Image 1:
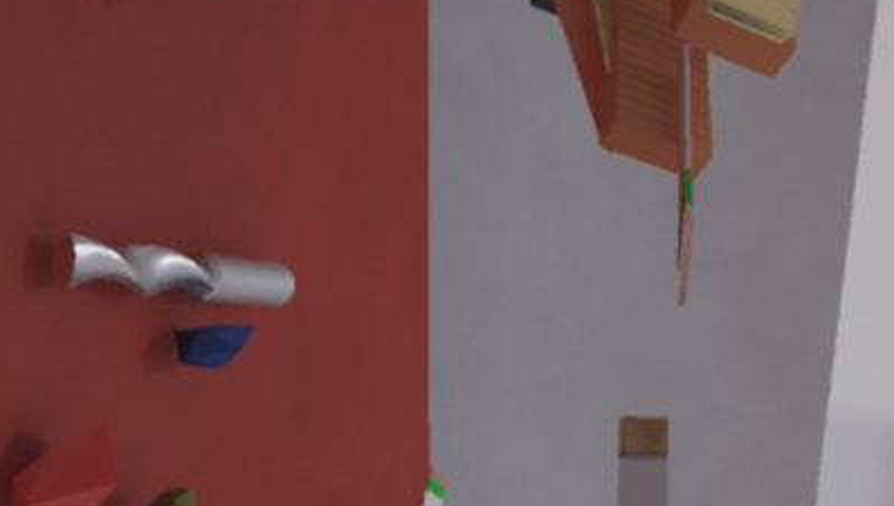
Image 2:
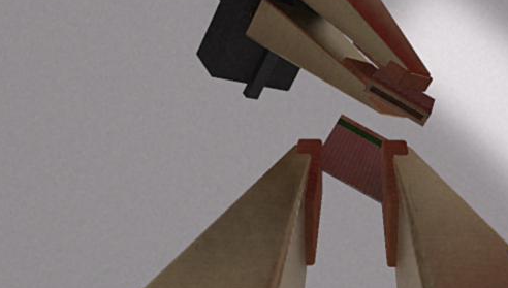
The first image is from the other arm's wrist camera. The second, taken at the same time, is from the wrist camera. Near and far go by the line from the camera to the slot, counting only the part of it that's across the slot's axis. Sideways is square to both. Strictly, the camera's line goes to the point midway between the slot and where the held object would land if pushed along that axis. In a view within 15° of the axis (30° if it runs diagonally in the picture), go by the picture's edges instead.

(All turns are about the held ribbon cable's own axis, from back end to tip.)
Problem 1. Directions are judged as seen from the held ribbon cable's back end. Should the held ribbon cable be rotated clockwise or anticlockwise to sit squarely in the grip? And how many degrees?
27 deg anticlockwise
